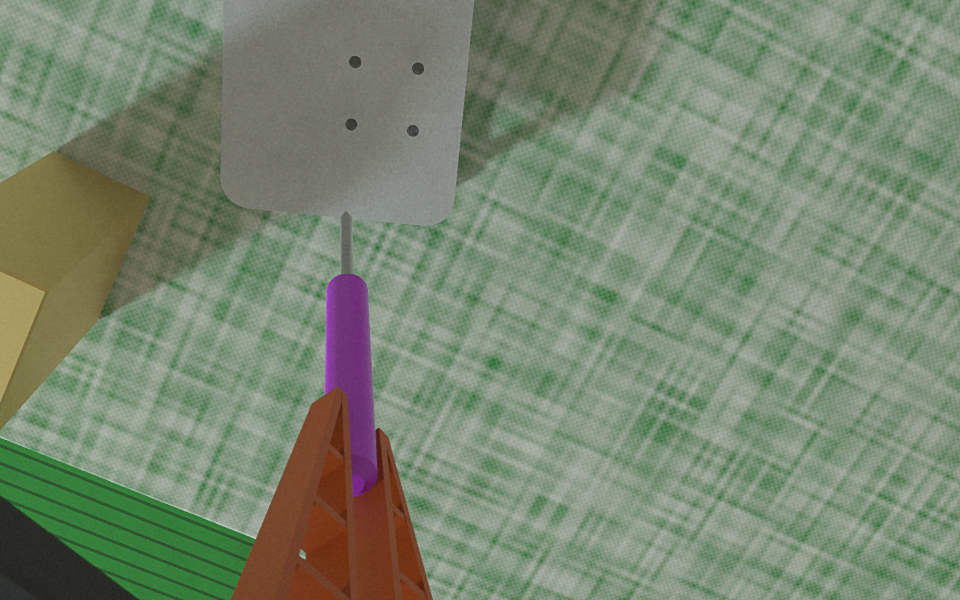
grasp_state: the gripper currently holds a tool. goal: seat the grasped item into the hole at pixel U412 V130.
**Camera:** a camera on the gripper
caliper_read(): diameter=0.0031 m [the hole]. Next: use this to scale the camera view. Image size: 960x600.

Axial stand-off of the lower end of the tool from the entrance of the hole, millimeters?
Hard to tell from nearly end-on: about 25 to 53 mm. A side view would settle it.
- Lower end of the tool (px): [345, 211]
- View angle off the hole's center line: 12.0 degrees

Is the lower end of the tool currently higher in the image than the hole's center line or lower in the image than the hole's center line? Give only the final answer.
Lower

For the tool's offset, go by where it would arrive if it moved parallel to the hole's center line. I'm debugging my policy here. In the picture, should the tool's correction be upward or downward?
Upward
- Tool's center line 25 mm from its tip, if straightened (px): [331, 246]
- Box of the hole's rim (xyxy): [406, 124, 418, 136]
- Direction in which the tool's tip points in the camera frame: [-0.12, -0.50, 0.86]
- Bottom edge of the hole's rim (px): [413, 136]

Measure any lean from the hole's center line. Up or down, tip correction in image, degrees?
Down 9.3°

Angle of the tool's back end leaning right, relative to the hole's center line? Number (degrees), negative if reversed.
6.3
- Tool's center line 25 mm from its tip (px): [346, 264]
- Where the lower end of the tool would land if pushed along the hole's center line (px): [363, 167]
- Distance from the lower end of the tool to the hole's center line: 16.0 mm
